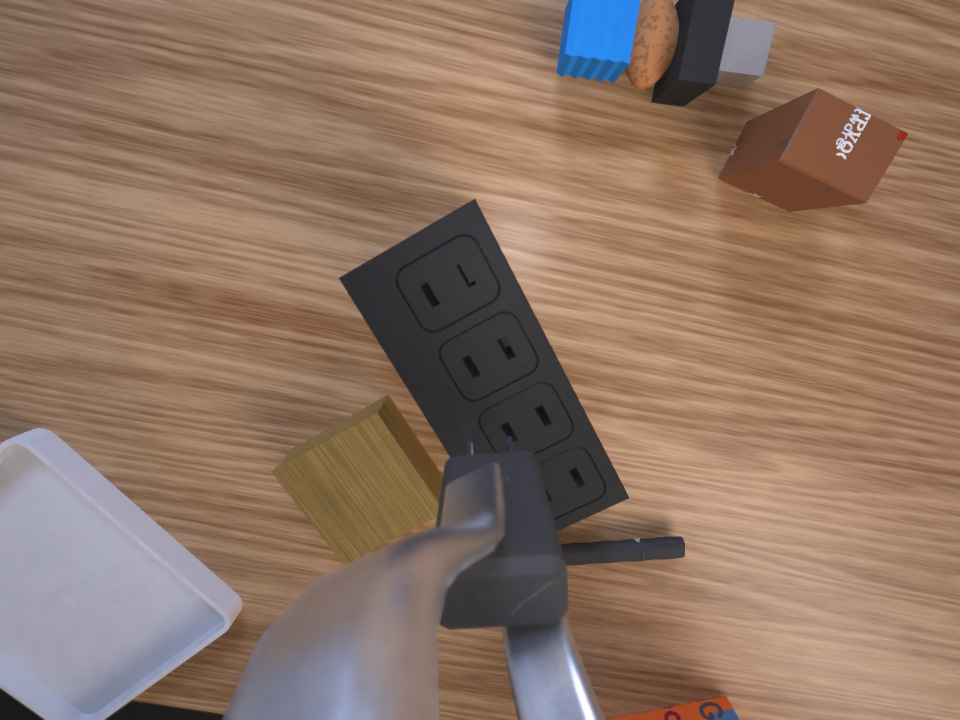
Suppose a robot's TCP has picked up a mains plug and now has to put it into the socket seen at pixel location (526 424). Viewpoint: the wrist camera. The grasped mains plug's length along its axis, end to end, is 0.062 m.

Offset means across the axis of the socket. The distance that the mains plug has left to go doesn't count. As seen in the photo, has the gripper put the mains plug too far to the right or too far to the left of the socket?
It has put it too far to the left.
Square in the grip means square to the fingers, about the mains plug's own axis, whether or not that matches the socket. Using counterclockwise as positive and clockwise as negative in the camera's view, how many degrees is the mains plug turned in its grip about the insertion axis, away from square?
-24.3°
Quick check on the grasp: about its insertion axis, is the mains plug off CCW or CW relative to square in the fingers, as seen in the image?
CW
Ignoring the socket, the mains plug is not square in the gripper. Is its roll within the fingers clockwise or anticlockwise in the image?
Clockwise
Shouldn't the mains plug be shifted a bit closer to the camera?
Yes
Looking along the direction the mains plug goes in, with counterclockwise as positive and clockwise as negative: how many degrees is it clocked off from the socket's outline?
-24.3°
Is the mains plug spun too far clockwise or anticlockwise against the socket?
clockwise
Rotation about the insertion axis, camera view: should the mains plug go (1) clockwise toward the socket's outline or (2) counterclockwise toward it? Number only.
2
